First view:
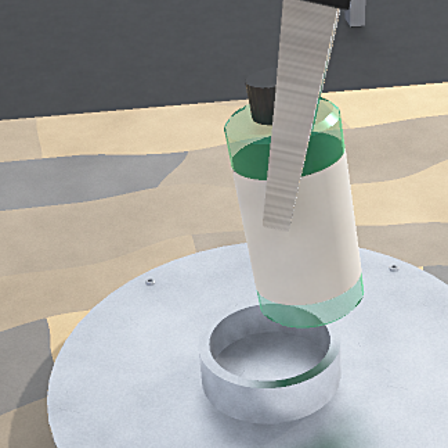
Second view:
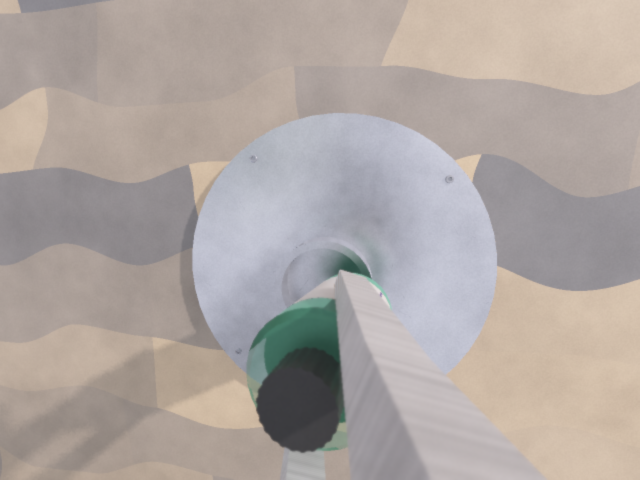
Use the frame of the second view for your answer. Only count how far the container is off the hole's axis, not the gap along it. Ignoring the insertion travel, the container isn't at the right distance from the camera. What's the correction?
Bring it closer to the camera.
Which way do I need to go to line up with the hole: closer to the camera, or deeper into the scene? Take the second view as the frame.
Closer to the camera.
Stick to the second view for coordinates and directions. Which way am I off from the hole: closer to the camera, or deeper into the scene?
Deeper into the scene.
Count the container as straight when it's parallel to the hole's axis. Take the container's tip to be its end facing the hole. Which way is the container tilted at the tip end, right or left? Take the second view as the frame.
Right
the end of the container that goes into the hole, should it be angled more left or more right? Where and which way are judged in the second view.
left
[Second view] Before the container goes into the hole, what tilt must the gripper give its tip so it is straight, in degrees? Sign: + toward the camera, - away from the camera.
+4°
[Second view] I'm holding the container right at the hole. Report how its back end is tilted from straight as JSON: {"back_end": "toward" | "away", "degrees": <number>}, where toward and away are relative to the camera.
{"back_end": "toward", "degrees": 4}
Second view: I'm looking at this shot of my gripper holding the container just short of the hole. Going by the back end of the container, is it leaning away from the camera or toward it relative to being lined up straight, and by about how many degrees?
Toward the camera, 4°
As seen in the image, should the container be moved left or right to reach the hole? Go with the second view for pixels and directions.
Left
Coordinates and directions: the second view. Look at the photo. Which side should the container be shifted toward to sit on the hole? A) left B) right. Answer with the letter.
A
